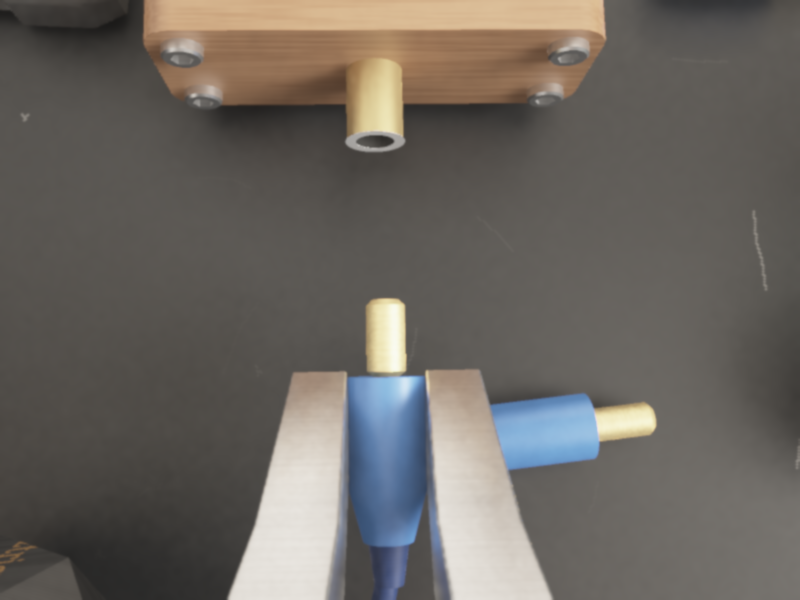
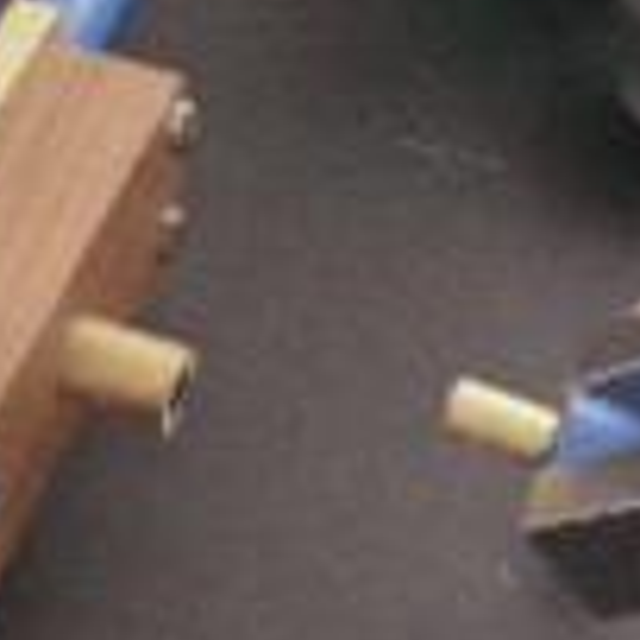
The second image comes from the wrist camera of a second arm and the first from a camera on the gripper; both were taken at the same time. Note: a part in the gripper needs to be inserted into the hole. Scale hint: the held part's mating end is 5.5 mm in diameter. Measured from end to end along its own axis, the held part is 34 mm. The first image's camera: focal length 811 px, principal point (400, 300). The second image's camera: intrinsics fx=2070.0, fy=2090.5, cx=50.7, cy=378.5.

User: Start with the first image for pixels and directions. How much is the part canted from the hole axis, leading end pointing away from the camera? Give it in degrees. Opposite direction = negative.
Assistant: -4.9
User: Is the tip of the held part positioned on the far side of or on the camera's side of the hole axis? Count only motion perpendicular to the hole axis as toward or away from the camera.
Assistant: Camera's side
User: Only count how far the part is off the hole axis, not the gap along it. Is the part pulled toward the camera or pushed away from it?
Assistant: pulled
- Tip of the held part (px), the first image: (385, 299)
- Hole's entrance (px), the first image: (375, 141)
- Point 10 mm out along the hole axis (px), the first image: (376, 201)
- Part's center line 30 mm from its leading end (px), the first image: (388, 512)
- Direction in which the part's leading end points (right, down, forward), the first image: [-0.02, -1.00, 0.07]
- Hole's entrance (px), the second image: (178, 391)
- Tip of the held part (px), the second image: (447, 404)
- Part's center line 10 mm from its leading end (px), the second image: (544, 441)
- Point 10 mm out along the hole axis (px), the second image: (269, 419)
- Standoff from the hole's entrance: 27 mm
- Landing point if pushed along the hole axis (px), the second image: (187, 324)
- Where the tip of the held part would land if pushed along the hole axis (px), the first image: (381, 119)
